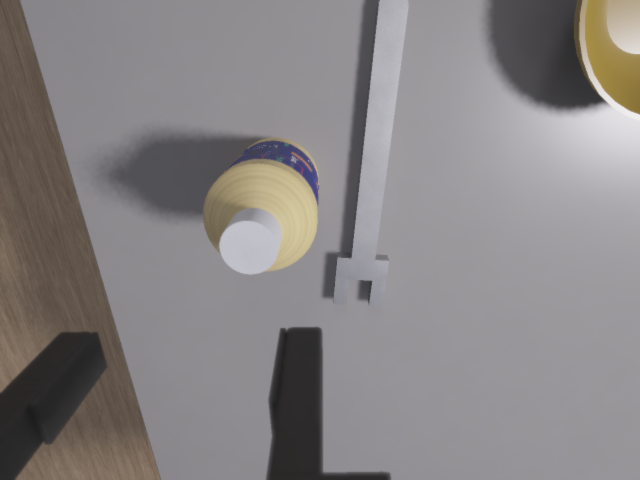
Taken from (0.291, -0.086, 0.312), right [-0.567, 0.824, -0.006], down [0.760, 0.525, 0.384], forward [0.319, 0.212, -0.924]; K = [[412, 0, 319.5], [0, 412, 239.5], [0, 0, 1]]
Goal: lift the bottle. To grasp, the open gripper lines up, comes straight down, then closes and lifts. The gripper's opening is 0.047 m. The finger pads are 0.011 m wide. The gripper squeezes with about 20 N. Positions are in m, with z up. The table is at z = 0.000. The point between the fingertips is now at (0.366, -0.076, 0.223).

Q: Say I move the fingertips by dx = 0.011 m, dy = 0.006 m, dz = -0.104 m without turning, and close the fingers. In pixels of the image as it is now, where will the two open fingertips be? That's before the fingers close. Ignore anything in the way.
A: (205, 241) and (298, 238)

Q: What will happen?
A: It's held firmly, and lifts cleanly.

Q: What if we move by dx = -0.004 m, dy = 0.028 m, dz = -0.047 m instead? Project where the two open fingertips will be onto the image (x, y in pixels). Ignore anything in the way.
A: (238, 298) and (361, 295)

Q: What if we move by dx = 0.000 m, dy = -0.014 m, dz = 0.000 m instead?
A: (52, 323) and (234, 319)

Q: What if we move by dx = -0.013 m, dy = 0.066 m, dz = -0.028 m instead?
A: (334, 362) and (469, 359)
